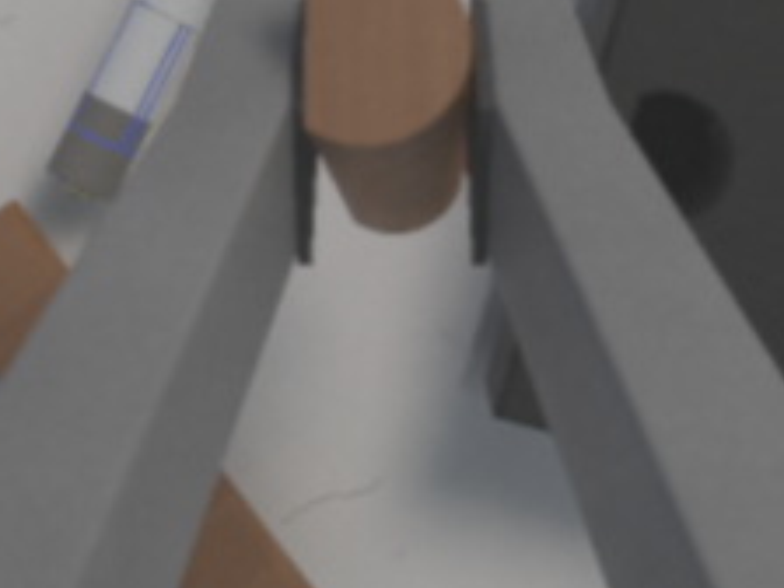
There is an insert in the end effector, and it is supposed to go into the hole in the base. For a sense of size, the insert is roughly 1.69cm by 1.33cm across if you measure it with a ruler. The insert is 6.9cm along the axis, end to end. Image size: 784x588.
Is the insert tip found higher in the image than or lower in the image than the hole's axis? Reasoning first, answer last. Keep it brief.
Leading end at (394, 164), hole at (662, 161)
Gap along the axis ≈ 13.5 mm
Pushed straight in, it lands at (394, 147)
Its miss has a component of 13.8 px toward the top of the picture
Scale that way ≈ 7.76 px/mm
Offset = 13.8 / 7.76 = 1.8 mm
So: Higher

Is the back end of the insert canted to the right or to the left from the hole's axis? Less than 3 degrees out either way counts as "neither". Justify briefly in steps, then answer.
Leading end at (394, 164)
50 mm back along its center line: (376, 85)
If it were straight, that would be at (395, 253)
The difference has a component of 19.3 px to the left
At about 11.01 px/mm, that's 19.3 / 11.01 = 1.8 mm
Its back end leans asin(1.8 / 50) = 2° that way, so its leading end points to the right
So: neither

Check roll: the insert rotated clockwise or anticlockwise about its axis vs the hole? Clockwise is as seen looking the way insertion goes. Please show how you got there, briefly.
Across its leading end, its midline runs from (339, 164) to (450, 164)
Matched to the hole, that would run from (341, 149) to (447, 179)
So it's rolled about 16° anticlockwise
So: Anticlockwise

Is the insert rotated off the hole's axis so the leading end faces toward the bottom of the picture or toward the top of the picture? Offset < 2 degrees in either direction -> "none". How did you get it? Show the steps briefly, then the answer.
Leading end at (394, 164)
50 mm back along its center line: (376, 85)
If it were straight, that would be at (395, 253)
The difference has a component of 163.2 px toward the top of the picture
At about 10.87 px/mm, that's 163.2 / 10.87 = 15.0 mm
Its back end leans asin(15.0 / 50) = 17° that way, so its leading end points toward the bottom of the picture
So: Down

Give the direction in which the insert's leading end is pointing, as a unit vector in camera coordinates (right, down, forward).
[0.04, 0.17, 0.99]

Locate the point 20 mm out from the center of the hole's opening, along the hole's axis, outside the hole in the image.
(688, 188)

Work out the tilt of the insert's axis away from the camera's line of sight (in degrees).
8 degrees
